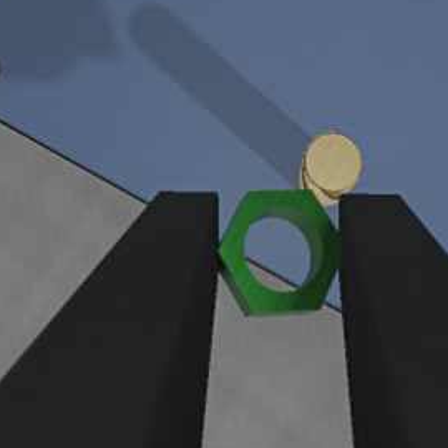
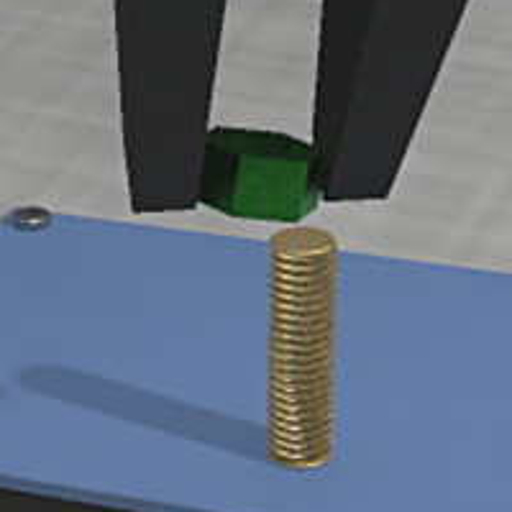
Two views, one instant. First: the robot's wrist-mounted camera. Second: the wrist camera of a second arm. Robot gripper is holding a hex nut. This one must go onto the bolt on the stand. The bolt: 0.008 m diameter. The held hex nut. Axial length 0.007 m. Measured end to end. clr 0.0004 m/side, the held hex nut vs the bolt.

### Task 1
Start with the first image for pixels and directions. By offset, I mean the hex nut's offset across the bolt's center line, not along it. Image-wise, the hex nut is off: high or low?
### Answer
Low
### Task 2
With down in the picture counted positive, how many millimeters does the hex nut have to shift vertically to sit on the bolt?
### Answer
-11.8 mm
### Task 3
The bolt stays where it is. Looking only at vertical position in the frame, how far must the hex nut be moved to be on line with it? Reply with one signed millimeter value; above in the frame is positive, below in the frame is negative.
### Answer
+11.8 mm
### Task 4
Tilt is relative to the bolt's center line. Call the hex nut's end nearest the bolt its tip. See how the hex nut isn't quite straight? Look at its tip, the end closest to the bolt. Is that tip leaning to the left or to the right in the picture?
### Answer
Left
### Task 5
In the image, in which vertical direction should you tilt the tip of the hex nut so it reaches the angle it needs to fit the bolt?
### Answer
Up
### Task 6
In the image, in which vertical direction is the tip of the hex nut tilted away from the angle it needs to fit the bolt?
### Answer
Down
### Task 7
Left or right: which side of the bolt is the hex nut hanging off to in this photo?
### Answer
left
